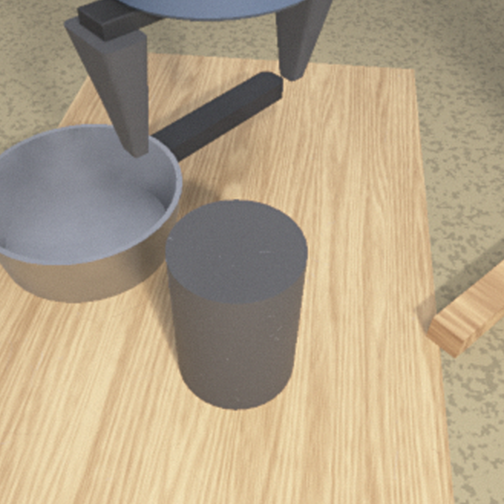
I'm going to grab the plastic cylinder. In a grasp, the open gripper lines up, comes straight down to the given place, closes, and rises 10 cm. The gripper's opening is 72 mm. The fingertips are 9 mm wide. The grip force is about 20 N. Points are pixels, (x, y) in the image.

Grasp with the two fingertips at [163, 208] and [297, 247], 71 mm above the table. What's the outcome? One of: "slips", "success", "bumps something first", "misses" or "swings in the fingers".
bumps something first
